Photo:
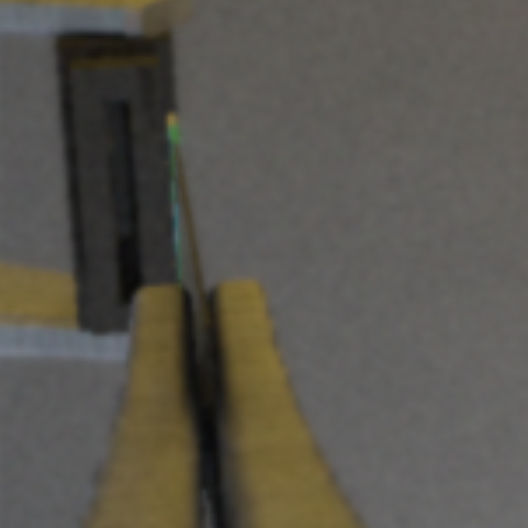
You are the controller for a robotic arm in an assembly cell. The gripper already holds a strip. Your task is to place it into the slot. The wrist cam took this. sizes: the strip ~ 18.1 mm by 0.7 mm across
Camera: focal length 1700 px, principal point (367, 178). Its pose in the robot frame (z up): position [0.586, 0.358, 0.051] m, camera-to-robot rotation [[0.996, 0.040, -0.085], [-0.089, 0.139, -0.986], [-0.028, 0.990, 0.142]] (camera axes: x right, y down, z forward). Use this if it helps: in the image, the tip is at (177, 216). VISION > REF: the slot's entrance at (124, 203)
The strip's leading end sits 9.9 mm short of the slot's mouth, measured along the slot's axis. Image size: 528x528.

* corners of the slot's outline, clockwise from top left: (105, 101), (127, 99), (142, 302), (121, 303)
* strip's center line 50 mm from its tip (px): (213, 451)
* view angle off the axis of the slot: 16°
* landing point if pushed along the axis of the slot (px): (175, 186)
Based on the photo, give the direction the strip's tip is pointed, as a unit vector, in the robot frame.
[-0.24, -0.97, -0.11]
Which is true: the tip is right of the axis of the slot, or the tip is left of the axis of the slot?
right
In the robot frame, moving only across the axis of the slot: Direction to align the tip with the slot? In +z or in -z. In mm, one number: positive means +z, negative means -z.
+2
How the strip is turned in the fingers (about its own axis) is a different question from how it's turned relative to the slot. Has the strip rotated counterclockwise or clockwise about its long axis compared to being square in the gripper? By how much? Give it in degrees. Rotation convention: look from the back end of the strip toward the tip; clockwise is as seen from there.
0°
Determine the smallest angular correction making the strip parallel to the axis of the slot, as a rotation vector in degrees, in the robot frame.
[0, 0, 1]
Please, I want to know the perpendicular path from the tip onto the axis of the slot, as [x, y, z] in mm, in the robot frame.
[-4.6, 0.8, 1.7]
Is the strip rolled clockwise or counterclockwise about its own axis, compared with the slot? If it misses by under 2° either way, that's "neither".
neither
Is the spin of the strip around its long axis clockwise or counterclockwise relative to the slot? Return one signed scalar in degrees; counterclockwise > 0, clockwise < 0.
0
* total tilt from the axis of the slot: 1°
